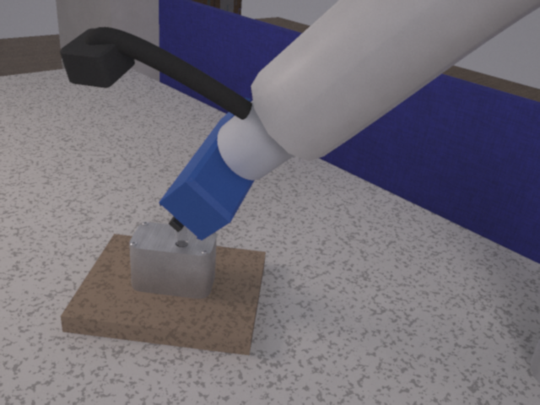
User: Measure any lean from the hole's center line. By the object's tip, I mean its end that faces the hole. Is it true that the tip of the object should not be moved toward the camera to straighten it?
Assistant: No
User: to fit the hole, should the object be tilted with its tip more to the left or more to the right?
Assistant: left
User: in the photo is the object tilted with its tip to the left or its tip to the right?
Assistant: right
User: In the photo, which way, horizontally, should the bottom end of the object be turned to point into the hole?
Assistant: Left
